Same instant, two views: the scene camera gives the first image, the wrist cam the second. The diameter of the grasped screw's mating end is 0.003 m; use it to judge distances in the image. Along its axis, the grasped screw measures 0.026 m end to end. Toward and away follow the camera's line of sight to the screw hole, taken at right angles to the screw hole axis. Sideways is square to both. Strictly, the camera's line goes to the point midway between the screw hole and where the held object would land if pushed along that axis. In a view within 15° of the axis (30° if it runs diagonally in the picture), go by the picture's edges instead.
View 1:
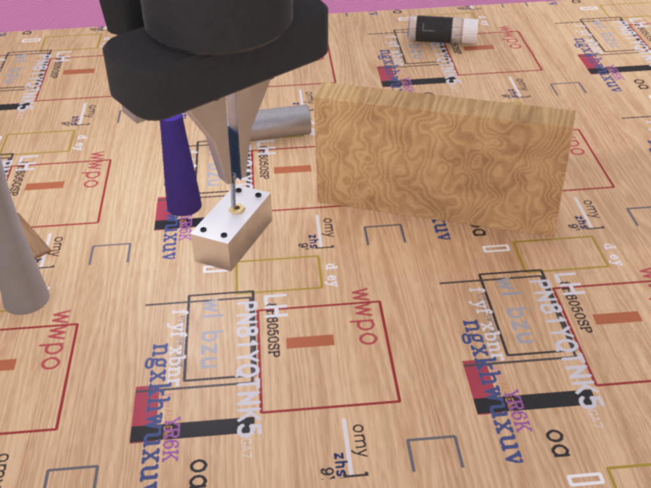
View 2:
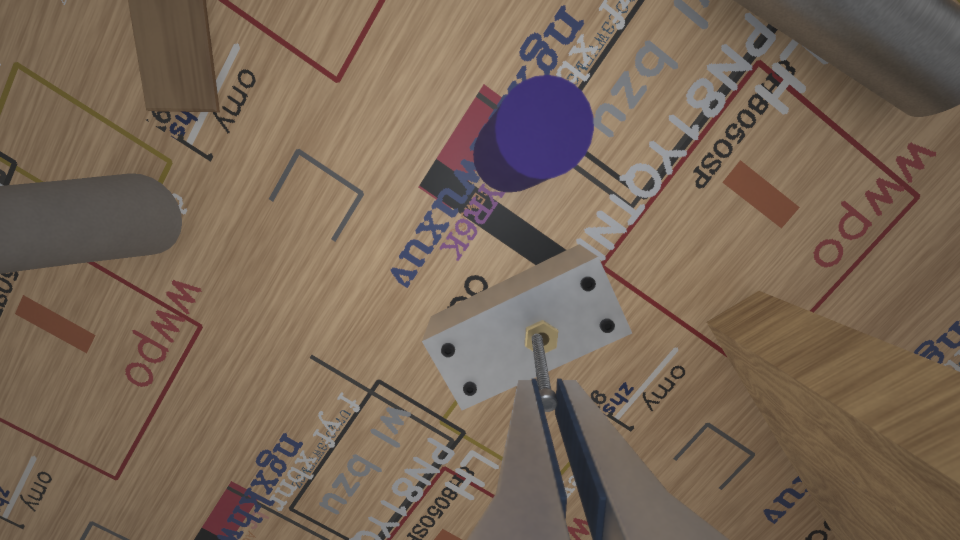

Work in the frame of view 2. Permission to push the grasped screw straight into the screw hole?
Not yet. Swing the grasped screw's rear end 6 deg to the right and 9 deg toward the viewer, pivoting on its tip. Move the grasped screw 1.2 mm to the right and 1.5 mm away from the viewer. Then guide it straight in.
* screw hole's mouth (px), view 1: [236, 207]
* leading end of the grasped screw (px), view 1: [233, 206]
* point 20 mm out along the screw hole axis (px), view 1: [233, 179]
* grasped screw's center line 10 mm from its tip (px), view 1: [233, 194]
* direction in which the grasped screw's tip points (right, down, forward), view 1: [-0.06, 0.67, 0.74]
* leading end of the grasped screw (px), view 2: [536, 337]
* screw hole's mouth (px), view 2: [541, 339]
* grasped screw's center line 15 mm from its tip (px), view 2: [542, 373]
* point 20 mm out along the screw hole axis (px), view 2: [555, 374]
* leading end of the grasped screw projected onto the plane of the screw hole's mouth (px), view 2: [536, 335]
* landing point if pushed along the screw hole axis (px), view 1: [233, 208]
